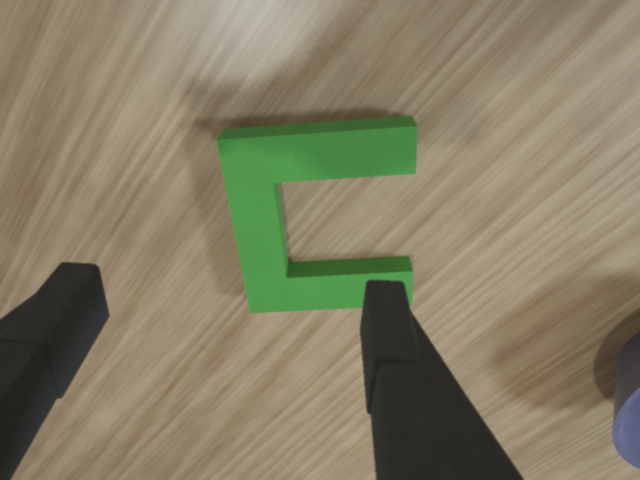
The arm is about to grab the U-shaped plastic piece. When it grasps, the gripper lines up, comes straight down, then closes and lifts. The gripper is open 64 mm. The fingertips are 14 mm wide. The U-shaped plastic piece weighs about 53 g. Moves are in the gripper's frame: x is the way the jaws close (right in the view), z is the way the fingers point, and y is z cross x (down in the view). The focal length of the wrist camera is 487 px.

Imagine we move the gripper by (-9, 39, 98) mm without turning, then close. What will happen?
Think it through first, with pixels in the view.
Open fingertips: (183, 227) and (322, 235)
Their height above the table: 10 mm
Way in: clear.
The fingers overlap it by 4 mm from their tips.
Width at the pads: 22 mm
Once gripped, the pads press on it head-on.
Weight: about 53 g
Center of mass: (308, 224), 23 mm horizontally from the middle of where it's gripped
The pads can hold that.
Answer: It's held firmly, and lifts cleanly.

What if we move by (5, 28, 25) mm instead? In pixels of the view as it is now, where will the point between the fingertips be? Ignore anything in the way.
(265, 318)

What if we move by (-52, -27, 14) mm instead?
(25, 162)
